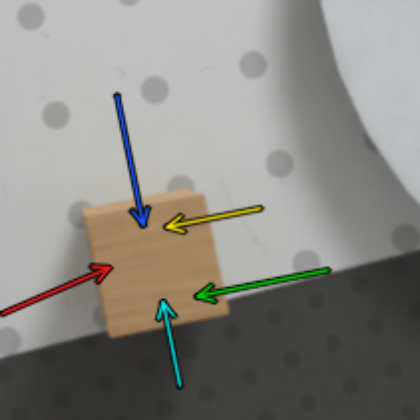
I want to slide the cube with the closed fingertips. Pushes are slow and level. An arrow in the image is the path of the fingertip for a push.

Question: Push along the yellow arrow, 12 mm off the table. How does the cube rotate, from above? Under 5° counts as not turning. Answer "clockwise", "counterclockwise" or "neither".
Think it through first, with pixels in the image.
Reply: The push goes from (260, 208) to (167, 227).
In the image, it goes mostly left.
The center of mass is at (150, 257).
The push's line passes above the center of mass.
Pushing left, above the center of mass, turns it counterclockwise.
Answer: counterclockwise
